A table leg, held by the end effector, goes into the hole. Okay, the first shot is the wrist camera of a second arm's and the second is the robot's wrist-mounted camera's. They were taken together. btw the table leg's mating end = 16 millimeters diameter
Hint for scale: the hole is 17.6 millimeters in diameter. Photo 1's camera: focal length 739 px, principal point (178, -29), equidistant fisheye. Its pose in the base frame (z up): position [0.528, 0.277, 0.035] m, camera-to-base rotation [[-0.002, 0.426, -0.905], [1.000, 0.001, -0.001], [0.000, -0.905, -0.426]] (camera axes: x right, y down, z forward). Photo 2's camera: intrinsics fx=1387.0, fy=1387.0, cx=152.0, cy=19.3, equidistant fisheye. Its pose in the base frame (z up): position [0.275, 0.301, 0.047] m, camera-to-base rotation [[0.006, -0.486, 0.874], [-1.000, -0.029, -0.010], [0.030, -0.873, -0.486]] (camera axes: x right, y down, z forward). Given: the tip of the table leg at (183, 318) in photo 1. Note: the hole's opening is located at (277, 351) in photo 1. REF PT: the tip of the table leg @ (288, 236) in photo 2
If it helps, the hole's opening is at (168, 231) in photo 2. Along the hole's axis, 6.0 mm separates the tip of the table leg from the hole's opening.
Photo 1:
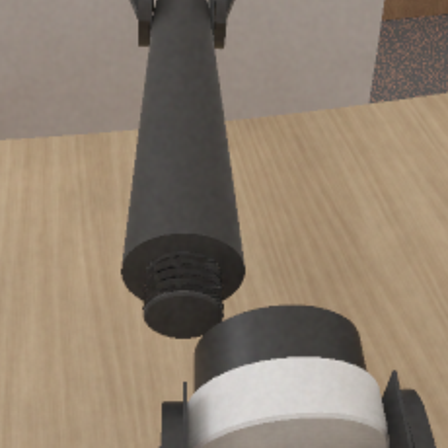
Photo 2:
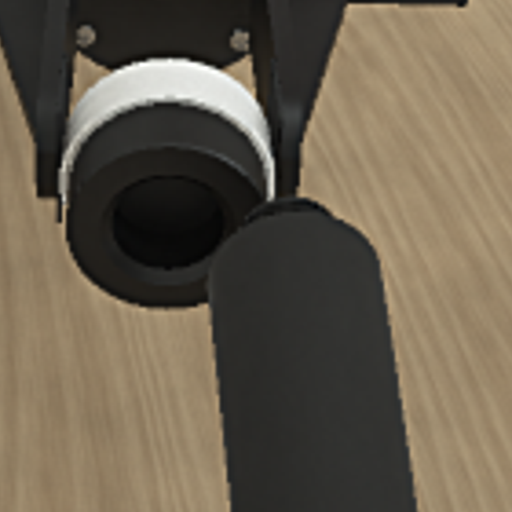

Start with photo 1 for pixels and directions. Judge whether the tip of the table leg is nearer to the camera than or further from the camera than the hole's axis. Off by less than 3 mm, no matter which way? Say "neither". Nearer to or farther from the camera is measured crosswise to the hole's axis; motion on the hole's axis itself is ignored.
Nearer
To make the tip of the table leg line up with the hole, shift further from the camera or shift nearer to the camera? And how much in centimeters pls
Further, 0.53 cm
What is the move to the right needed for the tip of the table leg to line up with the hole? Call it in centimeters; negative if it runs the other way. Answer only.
+1.74
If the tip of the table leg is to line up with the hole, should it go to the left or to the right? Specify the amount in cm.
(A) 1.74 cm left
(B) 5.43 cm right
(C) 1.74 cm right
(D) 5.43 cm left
C
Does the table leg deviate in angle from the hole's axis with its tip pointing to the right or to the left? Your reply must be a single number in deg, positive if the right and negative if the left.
0
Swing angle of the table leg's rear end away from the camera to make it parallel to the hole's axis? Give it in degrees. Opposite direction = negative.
0
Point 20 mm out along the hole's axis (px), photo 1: (268, 273)
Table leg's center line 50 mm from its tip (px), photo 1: (182, 150)
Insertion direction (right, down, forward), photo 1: [0.00, 0.46, -0.89]
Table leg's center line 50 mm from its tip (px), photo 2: (319, 477)
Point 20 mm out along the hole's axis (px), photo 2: (169, 313)
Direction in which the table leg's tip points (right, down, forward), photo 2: [0.00, -0.46, 0.89]
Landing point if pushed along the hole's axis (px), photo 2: (285, 213)
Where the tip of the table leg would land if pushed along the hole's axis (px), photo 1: (183, 343)
